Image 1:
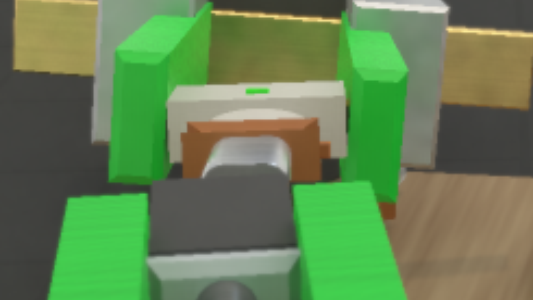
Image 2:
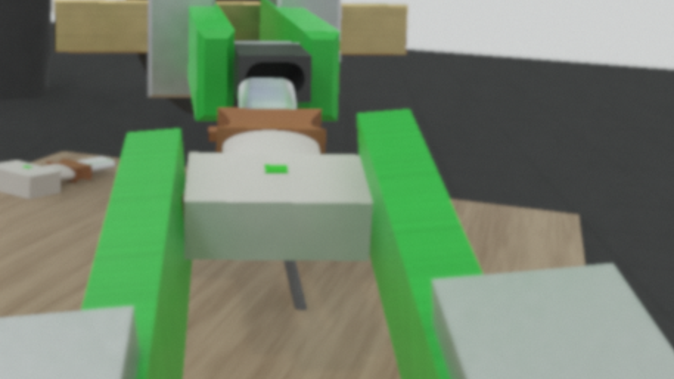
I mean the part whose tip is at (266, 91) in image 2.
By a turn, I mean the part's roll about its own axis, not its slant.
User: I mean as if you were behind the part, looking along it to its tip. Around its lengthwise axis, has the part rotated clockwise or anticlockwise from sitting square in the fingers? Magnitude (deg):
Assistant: clockwise, 6°
